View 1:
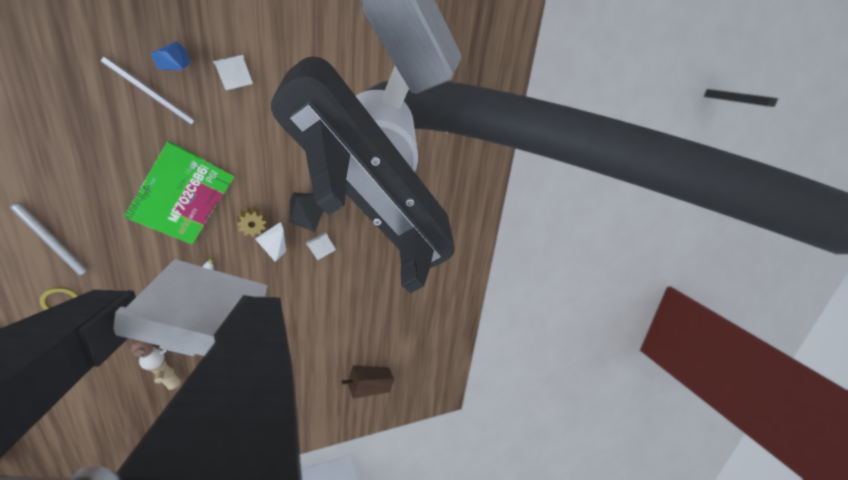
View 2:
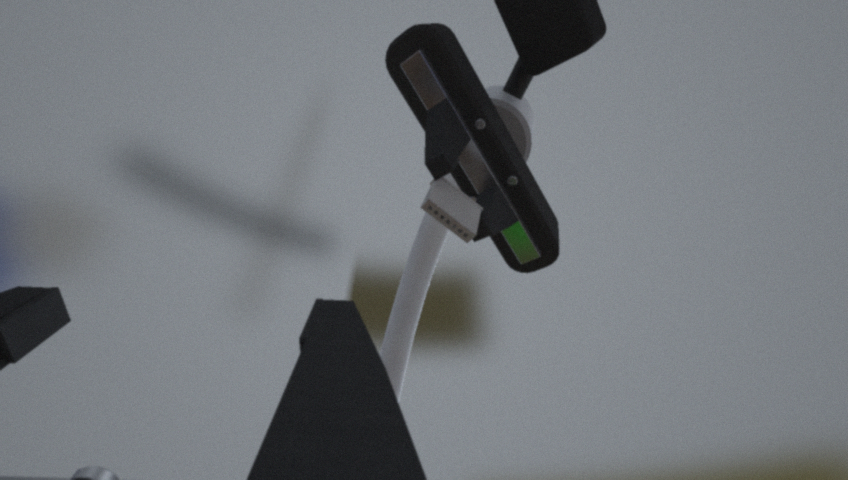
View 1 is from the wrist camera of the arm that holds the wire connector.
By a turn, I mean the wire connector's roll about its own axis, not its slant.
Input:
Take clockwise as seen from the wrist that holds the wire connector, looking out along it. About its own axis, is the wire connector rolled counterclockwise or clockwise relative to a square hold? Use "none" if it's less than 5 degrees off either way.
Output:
clockwise
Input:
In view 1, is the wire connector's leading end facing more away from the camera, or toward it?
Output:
away
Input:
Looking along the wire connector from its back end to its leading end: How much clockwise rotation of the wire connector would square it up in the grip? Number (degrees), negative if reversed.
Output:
-19
